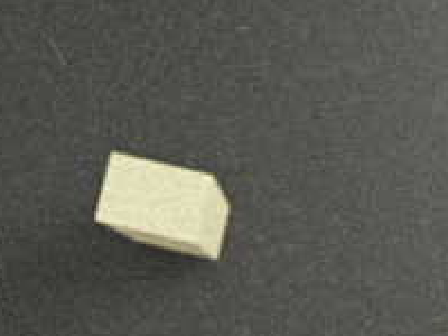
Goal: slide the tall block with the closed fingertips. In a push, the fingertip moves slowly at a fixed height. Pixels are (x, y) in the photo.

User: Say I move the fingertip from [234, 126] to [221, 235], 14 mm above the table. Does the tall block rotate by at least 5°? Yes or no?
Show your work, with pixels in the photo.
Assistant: In the photo, it goes mostly down.
The center of mass is at [170, 212]. Projected to the push's height, it's at [180, 221].
The push's line passes right of the center of mass.
Pushing down, right of the center of mass, turns it clockwise.
Answer: Yes
